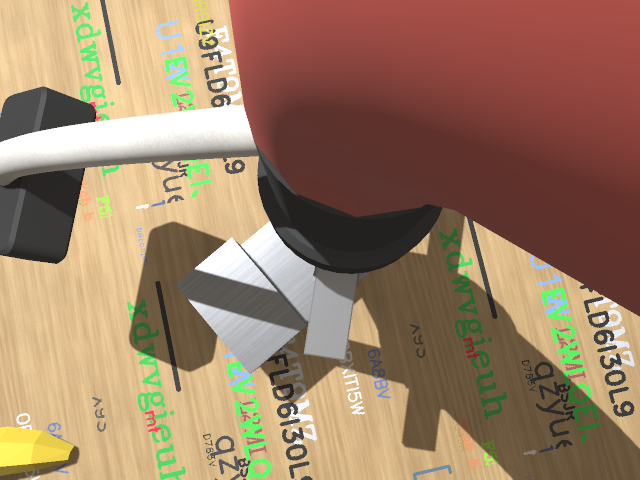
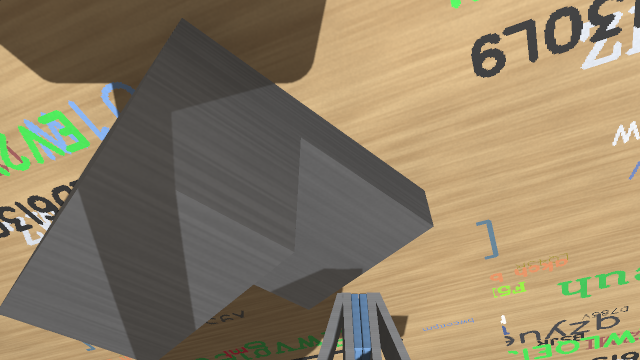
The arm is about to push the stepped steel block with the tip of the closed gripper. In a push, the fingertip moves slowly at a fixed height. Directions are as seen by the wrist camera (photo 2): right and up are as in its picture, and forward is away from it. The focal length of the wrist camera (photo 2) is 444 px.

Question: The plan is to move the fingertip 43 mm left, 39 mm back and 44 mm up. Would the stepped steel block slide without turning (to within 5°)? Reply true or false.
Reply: false

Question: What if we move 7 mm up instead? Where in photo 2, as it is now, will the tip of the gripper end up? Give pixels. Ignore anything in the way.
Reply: (357, 283)

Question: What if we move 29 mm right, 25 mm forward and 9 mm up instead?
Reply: (433, 262)
